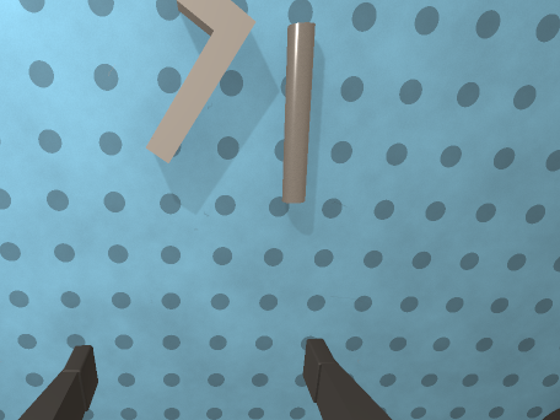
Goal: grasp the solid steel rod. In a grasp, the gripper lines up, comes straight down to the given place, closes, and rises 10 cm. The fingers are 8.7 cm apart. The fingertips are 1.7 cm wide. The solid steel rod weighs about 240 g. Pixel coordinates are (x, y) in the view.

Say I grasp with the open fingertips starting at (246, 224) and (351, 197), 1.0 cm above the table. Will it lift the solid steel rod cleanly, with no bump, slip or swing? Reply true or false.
false
